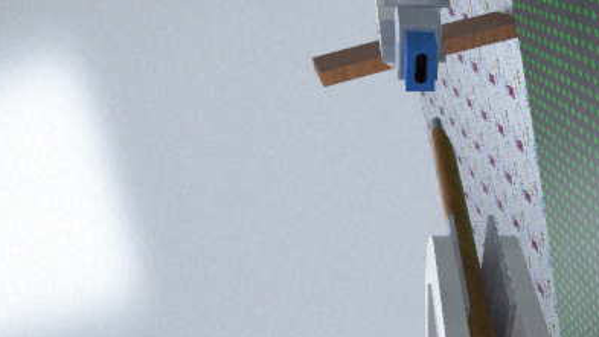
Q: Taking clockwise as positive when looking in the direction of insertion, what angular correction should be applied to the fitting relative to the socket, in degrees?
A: 22°

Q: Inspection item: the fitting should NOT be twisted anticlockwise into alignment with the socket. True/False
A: True

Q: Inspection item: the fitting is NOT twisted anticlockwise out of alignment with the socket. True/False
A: False

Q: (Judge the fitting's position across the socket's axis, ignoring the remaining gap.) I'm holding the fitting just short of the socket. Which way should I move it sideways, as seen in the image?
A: Left.

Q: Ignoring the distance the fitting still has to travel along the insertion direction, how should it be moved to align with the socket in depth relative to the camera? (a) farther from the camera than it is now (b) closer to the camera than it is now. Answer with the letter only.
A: b

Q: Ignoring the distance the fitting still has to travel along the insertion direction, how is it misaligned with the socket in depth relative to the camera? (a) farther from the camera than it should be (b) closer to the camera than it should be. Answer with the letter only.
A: a

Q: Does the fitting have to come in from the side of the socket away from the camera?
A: Yes

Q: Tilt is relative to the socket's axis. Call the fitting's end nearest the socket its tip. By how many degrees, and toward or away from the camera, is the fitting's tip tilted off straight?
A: 2 degrees, away from the camera.

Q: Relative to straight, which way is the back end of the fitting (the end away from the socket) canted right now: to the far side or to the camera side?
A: Camera side

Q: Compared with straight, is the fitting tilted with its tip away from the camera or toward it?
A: It's tilted with its tip away from the camera.

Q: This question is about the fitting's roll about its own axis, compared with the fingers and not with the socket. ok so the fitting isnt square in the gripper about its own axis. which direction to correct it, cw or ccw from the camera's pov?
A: cw
